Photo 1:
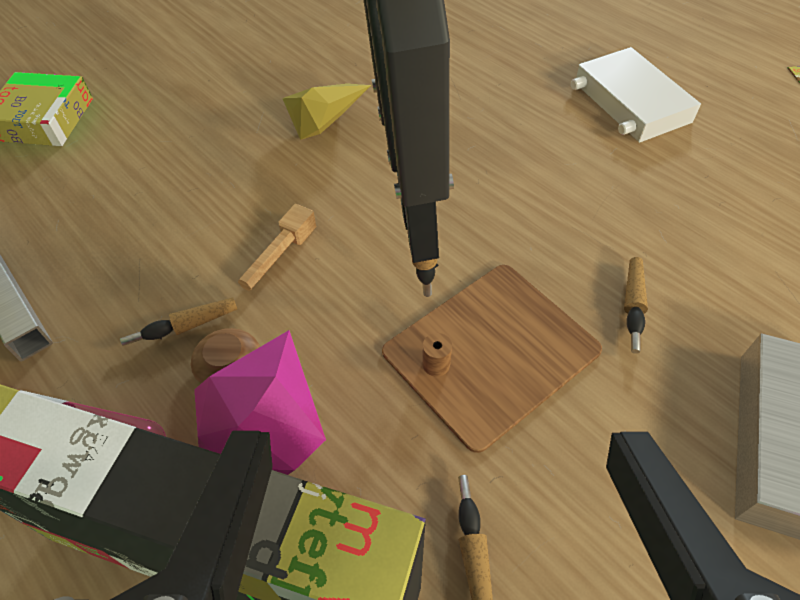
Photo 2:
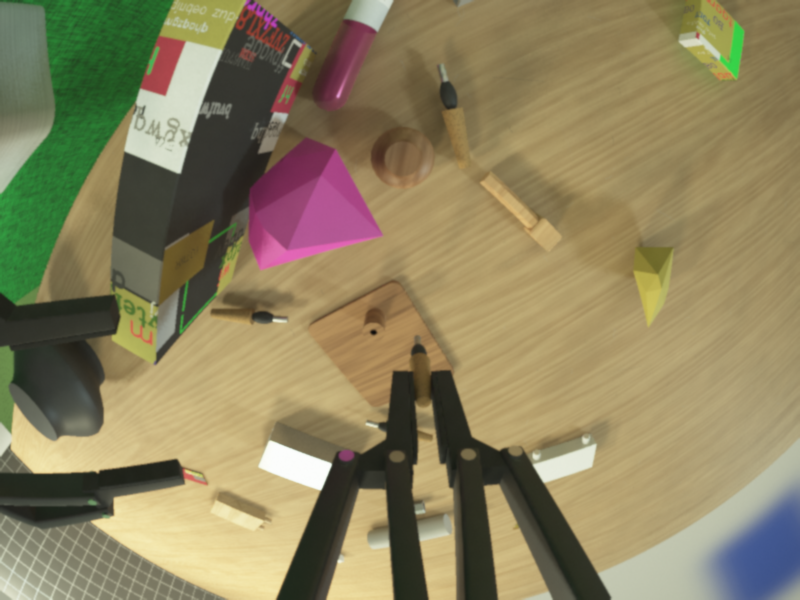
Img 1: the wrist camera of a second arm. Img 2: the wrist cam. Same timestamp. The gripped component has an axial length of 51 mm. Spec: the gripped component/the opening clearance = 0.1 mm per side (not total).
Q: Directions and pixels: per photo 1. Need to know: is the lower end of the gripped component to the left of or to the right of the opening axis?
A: left

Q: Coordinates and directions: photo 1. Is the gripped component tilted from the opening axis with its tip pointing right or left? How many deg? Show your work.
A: Tip at [427, 293]
20 mm back along its center line: [425, 264]
If it were straight, that would be at [428, 264]
The difference has a component of 3.7 px left
At about 2.49 px/mm, that's 3.7 / 2.49 = 1.5 mm
Its back end leans asin(1.5 / 20) = 4° that way, so its tip points right
Answer: right, 4°

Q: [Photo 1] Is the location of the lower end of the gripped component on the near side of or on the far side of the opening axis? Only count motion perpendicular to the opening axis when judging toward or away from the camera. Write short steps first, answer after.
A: Photo 1: tip at [427, 293], opening at [437, 345]
Photo 2: tip at [417, 337], opening at [373, 332]
Let g be the gap along the axis, d the offset away from photo 1's camera, and s the offset to the right in photo 1
s ≈ -5.3 mm
In photo 1 it looks 21.7 mm out along the axis: 0.53 g + 0.85 d + 0.02 s = 21.7
In photo 2 it looks 22.9 mm across the axis (right is positive): 1.0 d - 0.1 s = 22.9
Solving: g = 5.3 mm, d = 22.4 mm
Answer: far side
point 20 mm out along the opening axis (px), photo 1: [439, 318]
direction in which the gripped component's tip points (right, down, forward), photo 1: [0.09, 0.58, 0.81]
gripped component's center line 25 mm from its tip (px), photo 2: [419, 364]
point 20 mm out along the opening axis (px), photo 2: [370, 354]
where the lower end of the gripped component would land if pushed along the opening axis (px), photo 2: [416, 332]
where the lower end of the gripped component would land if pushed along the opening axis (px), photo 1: [427, 300]

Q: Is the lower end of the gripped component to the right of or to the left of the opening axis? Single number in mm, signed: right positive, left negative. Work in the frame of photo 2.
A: 23.1

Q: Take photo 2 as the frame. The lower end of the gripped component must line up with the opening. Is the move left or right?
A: left
